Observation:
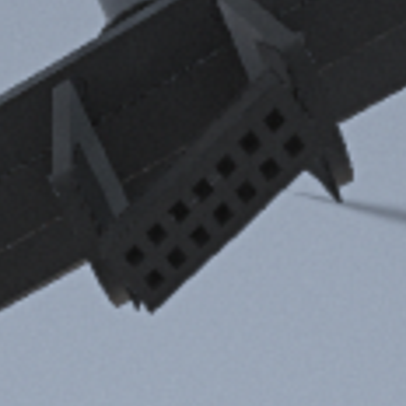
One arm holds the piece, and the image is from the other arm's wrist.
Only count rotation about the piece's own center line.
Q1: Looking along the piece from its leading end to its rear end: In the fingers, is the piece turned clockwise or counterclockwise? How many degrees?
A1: counterclockwise, 15 deg
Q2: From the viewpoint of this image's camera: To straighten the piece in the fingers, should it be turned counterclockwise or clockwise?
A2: clockwise
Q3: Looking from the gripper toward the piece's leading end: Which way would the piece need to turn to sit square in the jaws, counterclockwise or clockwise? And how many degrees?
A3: counterclockwise, 15 deg
